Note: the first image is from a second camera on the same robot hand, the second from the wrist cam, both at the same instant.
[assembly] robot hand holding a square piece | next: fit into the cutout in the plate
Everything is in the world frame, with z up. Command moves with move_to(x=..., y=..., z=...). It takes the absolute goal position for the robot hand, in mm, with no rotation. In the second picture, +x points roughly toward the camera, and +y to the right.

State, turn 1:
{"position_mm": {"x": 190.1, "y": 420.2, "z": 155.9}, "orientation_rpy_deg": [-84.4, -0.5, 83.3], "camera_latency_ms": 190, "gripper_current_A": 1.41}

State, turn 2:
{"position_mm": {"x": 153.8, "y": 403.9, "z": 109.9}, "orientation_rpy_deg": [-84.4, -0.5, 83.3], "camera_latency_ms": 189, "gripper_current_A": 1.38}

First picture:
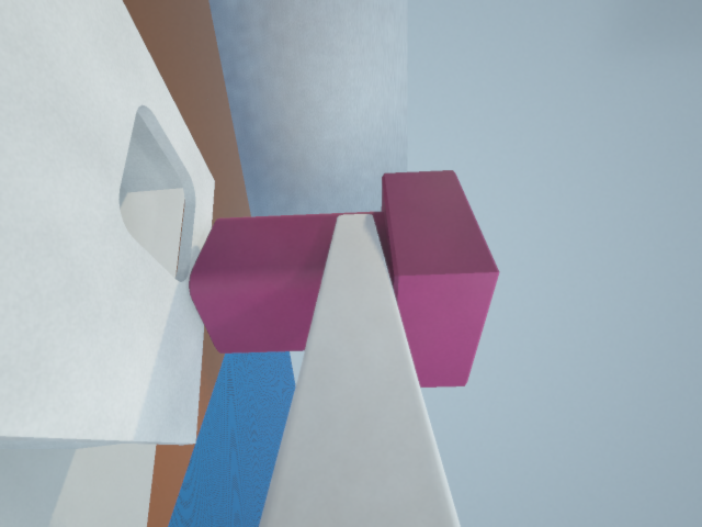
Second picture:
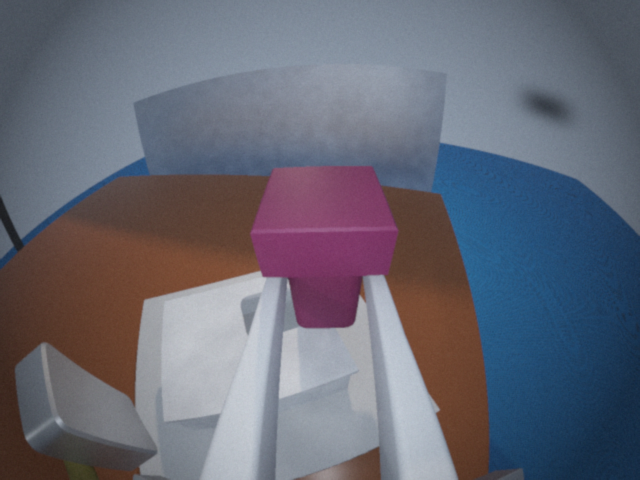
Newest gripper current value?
1.38 A
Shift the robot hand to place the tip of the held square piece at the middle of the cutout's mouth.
move_to(x=152.6, y=366.2, z=105.9)
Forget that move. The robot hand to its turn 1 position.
move_to(x=190.1, y=420.2, z=155.9)
